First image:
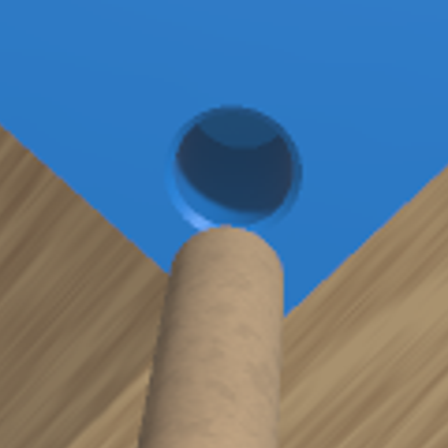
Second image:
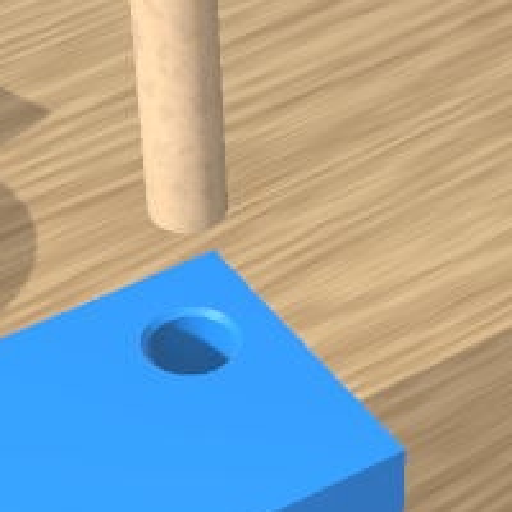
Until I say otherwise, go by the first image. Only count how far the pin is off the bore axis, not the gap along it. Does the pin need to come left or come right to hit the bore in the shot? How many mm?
Left, 1 mm
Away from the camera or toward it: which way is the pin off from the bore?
away
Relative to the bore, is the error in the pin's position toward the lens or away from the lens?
Away from the lens
